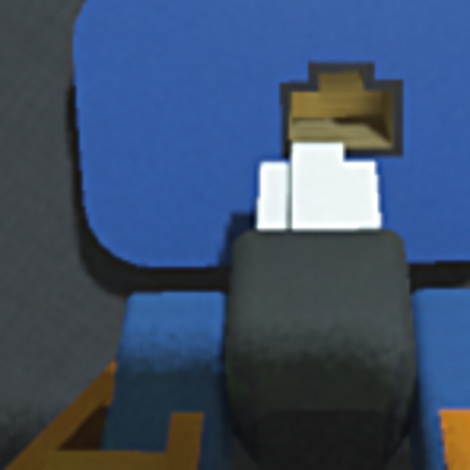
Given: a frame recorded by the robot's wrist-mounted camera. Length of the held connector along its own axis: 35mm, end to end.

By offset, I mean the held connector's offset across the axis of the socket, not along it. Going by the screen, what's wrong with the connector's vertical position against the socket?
It's low
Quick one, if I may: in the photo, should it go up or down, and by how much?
Up, 4 mm
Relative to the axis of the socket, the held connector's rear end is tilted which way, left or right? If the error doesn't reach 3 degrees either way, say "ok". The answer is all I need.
ok
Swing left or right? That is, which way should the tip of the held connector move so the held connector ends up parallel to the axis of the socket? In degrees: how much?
0 degrees
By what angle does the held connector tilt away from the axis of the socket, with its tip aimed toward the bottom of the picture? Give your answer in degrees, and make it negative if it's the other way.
-19
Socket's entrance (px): [341, 119]
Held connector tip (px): [318, 186]
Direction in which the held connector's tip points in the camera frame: [0.01, -0.59, 0.81]
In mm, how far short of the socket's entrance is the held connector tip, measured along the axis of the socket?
Unclear when looking along the axis: roughly 5 to 20 mm. A side view would settle it.
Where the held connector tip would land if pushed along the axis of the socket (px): [316, 148]
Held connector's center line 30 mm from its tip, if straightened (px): [324, 300]
